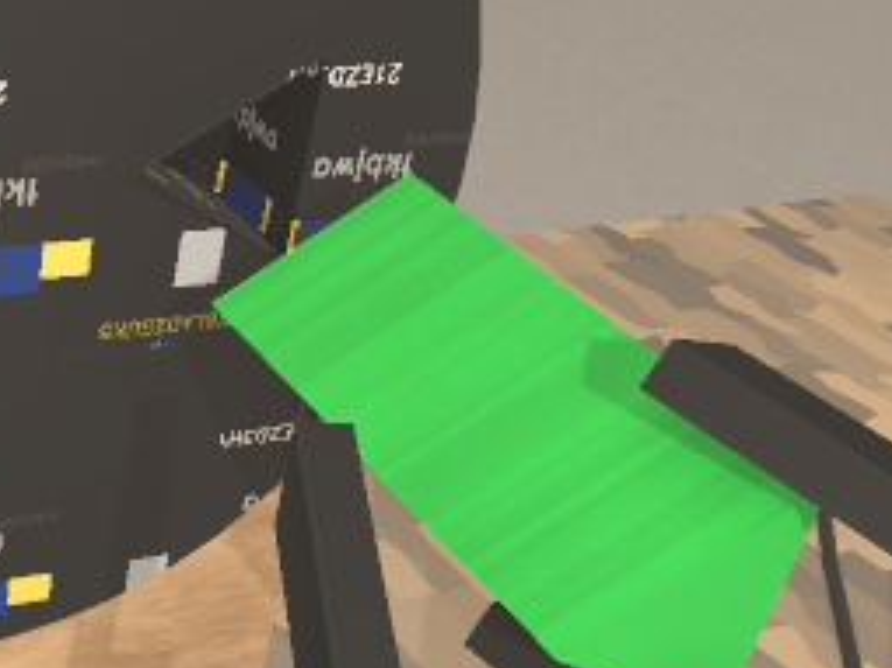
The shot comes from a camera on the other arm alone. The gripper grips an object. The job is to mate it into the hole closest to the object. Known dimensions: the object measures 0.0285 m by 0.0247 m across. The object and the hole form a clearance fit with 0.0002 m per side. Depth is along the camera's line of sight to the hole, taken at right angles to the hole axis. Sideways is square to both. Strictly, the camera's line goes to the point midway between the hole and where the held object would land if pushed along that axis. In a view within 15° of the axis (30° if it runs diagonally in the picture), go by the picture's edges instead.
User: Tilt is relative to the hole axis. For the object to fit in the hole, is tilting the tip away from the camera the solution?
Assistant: Yes
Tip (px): x=328, y=286
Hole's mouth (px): x=254, y=169
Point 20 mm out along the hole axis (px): x=327, y=232
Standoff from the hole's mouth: 26.2 mm
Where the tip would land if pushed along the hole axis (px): x=234, y=199
